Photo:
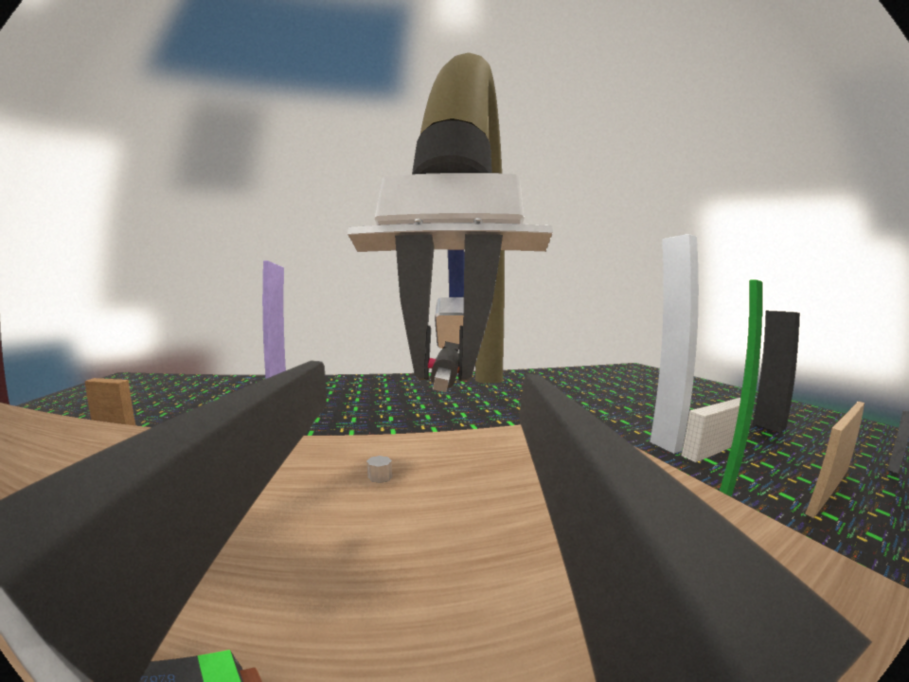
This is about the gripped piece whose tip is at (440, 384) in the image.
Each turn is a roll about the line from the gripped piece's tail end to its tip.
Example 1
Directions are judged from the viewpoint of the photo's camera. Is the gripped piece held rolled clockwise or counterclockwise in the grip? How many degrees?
Clockwise, 11°
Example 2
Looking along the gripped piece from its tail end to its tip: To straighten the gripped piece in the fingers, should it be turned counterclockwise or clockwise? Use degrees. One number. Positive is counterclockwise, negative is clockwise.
-11
